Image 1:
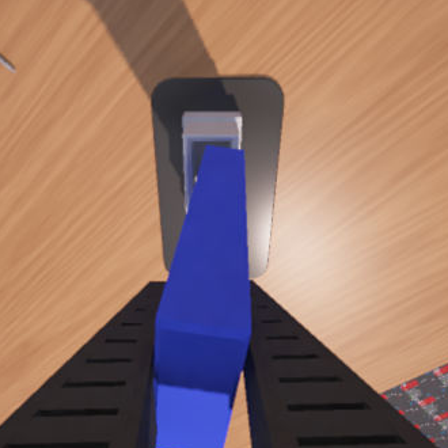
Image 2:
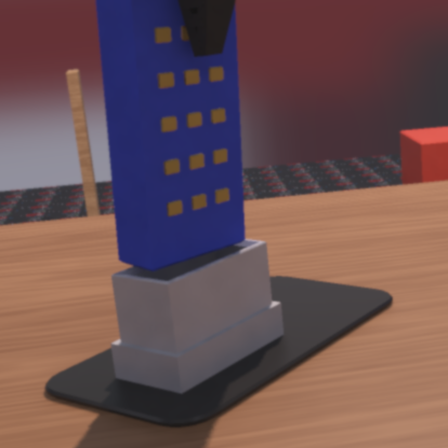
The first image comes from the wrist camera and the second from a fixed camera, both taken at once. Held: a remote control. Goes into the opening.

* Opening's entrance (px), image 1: (211, 187)
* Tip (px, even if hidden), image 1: (219, 189)
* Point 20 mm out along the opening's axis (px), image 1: (209, 210)
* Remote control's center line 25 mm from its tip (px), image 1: (215, 221)
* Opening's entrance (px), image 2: (192, 256)
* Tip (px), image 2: (184, 252)
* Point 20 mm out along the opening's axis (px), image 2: (184, 191)
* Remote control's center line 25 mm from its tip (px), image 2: (179, 171)
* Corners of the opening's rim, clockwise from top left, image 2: (126, 272), (213, 238), (252, 242), (167, 278)
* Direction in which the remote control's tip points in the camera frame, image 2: [-0.01, 0.95, 0.31]
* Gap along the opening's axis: 0.8 mm
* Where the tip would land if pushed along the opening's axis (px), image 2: (184, 255)
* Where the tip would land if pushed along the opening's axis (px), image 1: (219, 189)
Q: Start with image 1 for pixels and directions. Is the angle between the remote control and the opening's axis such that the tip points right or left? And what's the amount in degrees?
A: Right, 3 deg
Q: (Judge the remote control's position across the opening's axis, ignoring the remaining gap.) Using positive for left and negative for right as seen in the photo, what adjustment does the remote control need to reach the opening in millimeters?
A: +3.6 mm
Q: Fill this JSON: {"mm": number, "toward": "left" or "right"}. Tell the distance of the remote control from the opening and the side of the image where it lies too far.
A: {"mm": 3.6, "toward": "right"}
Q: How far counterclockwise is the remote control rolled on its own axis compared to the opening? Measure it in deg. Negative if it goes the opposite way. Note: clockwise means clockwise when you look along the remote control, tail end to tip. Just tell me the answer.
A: -6
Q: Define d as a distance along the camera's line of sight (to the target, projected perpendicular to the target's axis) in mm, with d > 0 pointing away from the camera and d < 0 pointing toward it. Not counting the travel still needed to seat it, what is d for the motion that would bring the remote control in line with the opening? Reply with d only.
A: -0.7
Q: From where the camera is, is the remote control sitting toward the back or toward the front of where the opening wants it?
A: back
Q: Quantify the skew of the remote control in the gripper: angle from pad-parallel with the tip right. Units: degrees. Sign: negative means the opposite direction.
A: 7
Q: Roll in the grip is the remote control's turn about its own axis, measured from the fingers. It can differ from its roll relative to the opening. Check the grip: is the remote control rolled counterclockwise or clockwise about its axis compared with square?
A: Clockwise
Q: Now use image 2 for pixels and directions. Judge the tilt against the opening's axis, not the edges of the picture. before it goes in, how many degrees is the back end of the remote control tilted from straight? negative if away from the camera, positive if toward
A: +2°
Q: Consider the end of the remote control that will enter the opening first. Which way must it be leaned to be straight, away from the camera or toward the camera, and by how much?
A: Toward the camera, 2°
